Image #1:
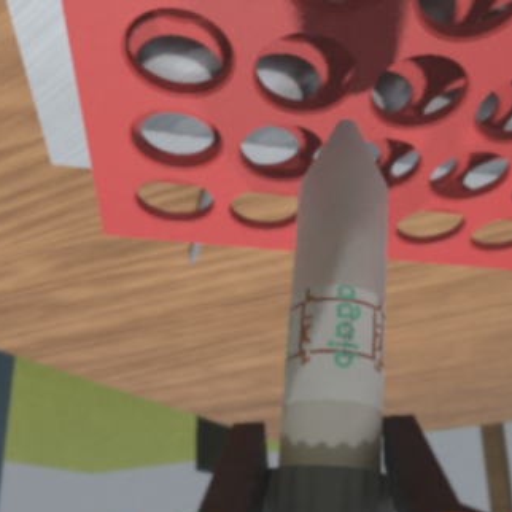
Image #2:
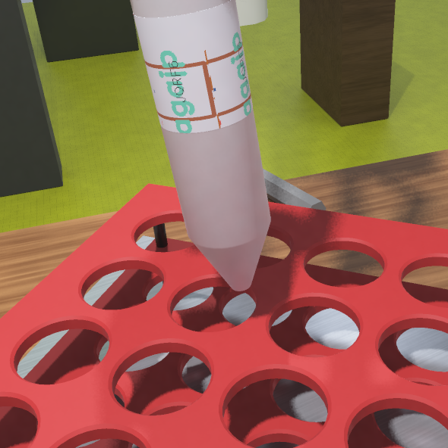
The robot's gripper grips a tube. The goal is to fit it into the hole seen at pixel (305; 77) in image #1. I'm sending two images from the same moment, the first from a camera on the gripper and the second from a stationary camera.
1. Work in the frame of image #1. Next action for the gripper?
Swing the tube's tail end 6° to the right, pivoting on its tip. Move the tube 1.04 cm to the left and 0.65 cm toward the viewer. Then push it straight in.
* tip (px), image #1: (346, 126)
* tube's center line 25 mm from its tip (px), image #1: (342, 205)
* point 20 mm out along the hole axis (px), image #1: (308, 139)
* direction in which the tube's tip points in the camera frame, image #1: [0.05, -0.95, 0.30]
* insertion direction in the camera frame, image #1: [-0.04, -0.96, 0.29]
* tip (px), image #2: (241, 285)
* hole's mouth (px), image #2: (213, 301)
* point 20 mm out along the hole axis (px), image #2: (206, 249)
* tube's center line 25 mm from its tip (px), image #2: (226, 212)
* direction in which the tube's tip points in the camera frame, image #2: [0.14, 0.85, 0.51]
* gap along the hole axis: 1.15 cm
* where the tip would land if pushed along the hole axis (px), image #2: (243, 315)
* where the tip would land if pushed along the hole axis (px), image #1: (344, 92)
